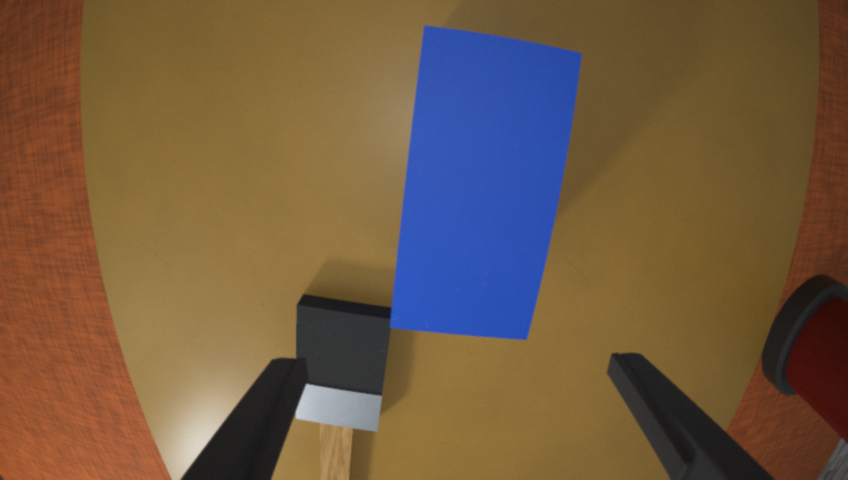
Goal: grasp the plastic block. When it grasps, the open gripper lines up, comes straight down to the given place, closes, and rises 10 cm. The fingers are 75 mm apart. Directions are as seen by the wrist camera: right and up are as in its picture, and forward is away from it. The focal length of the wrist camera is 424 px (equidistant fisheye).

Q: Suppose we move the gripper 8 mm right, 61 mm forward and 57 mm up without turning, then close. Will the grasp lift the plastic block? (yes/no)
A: yes

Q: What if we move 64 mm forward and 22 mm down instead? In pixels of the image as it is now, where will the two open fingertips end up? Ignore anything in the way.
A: [352, 374] and [539, 372]

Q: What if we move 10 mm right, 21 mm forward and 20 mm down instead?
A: [363, 409] and [605, 400]

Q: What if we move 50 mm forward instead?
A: [344, 326] and [552, 325]

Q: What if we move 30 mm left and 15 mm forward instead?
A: [225, 345] and [485, 353]

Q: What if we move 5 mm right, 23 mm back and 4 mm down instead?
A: [302, 422] and [669, 406]
